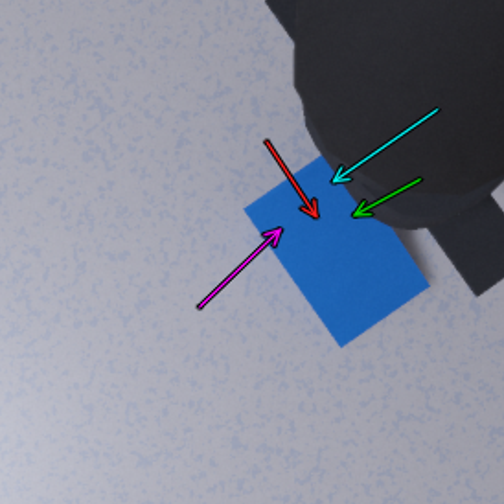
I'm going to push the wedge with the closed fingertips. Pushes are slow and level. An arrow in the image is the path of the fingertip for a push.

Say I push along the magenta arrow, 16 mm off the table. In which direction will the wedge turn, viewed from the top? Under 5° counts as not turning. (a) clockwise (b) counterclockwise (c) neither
a
